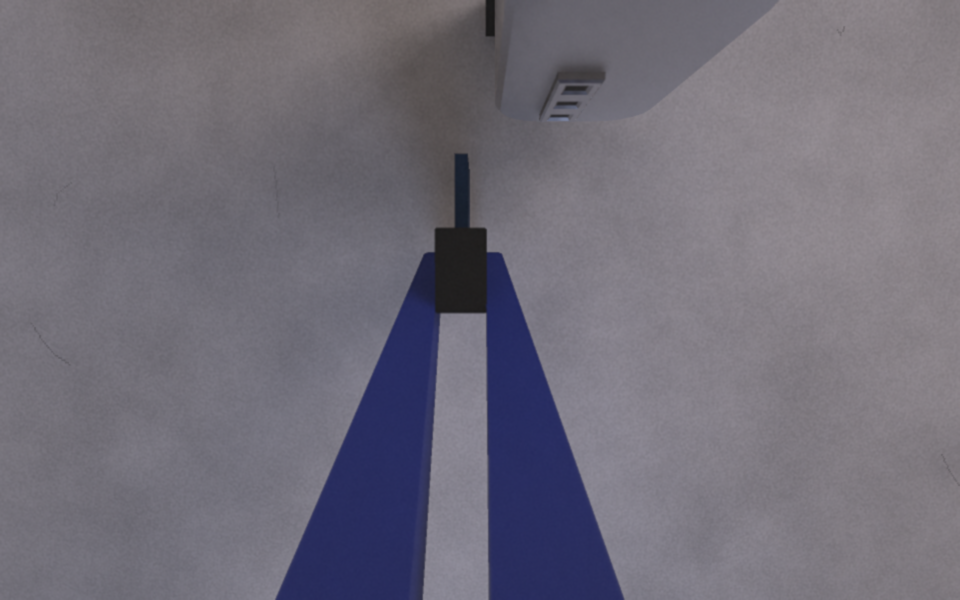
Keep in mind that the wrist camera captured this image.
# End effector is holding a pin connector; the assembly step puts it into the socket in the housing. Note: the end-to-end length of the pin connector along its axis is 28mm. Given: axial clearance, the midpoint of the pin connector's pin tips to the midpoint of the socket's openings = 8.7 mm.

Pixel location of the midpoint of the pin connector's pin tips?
(462, 163)

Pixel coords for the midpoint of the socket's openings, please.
(567, 105)

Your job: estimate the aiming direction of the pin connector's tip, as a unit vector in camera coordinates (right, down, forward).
[0.00, -0.99, -0.10]

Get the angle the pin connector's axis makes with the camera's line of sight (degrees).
80

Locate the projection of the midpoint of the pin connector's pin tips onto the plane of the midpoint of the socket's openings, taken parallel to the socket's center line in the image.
(462, 116)

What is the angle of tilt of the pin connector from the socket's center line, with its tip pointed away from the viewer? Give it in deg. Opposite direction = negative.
0

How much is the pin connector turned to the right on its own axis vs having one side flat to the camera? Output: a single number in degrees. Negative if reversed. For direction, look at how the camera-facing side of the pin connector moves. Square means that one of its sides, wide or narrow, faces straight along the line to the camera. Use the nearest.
-2

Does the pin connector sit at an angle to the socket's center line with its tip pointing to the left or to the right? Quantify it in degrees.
0°

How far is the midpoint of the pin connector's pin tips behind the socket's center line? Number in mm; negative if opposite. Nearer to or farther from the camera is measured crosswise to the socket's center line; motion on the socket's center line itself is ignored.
6.2
